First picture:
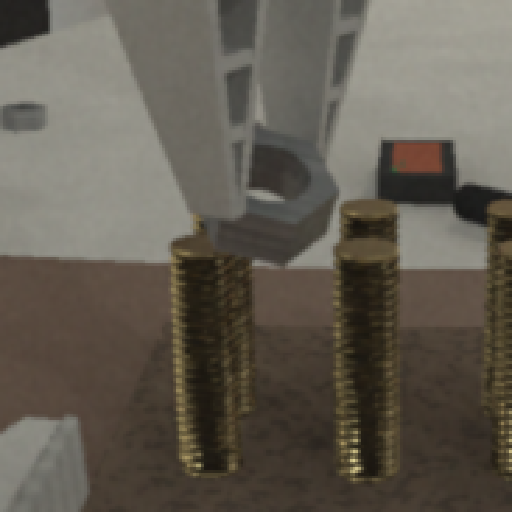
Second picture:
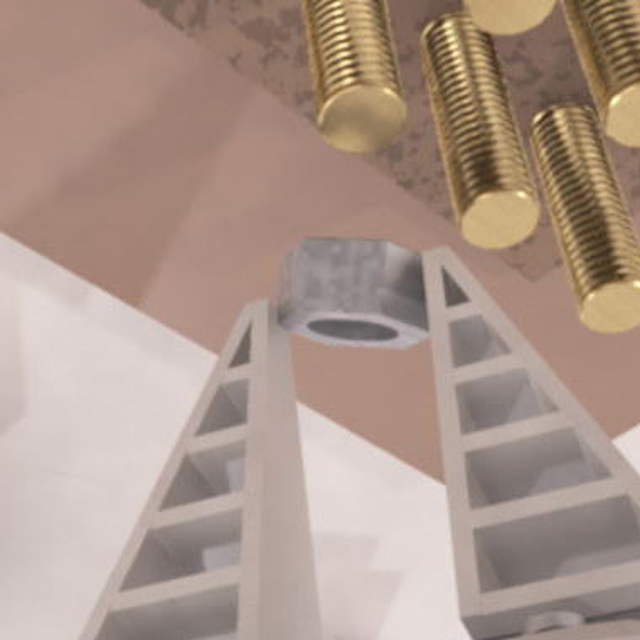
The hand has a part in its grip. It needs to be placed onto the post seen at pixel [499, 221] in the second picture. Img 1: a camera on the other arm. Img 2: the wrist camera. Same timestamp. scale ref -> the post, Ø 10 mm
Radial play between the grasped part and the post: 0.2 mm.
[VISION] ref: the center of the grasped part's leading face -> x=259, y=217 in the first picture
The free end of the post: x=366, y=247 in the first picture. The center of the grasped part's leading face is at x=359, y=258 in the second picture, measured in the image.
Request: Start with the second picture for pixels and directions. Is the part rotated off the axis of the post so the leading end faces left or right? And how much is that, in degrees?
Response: Right, 15°
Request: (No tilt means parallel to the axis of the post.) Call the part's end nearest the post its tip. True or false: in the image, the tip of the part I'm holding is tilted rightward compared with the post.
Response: True
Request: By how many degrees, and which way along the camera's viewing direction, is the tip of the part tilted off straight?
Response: 27° toward the camera
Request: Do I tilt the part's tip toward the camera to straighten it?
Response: No.
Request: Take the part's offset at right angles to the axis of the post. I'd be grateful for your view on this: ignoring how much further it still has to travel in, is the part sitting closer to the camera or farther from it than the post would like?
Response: closer
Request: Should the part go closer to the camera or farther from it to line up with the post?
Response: Farther
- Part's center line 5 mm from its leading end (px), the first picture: x=265, y=191
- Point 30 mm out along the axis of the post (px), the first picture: x=367, y=40
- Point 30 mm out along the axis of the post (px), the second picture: x=548, y=419
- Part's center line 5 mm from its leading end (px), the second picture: x=355, y=300
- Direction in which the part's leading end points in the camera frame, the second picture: [0.12, -0.97, 0.22]
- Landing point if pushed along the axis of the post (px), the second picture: x=353, y=214
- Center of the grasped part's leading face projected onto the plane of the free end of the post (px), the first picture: x=260, y=268
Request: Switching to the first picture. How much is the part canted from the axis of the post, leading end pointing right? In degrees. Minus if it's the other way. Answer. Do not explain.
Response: -11
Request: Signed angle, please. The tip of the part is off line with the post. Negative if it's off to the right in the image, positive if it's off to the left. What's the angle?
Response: 11°
